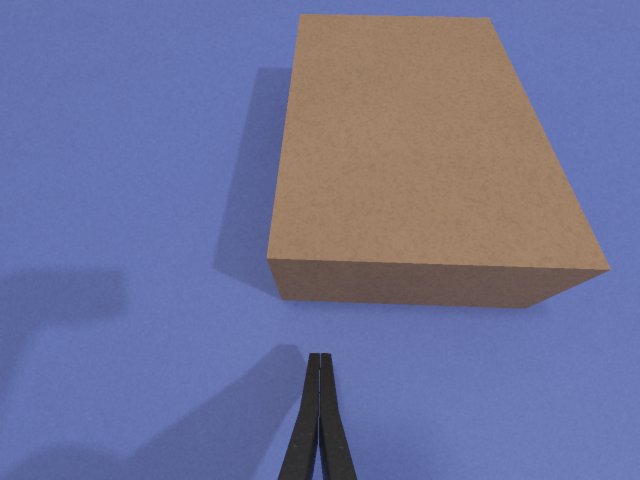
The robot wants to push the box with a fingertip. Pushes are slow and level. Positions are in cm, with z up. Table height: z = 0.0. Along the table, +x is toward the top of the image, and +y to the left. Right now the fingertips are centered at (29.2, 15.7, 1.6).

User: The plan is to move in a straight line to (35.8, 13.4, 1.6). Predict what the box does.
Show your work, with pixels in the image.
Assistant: The push goes from (319, 369) to (363, 236).
In the image, it goes mostly up.
The center of mass is at (397, 141). Projected to the push's height, it's at (394, 154).
The push's line passes through the center of mass.
Pushing up, through the center of mass, slides it with almost no turn.
Answer: It slides along with almost no turn.

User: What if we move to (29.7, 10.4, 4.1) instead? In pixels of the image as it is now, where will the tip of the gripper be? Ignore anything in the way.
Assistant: (467, 347)
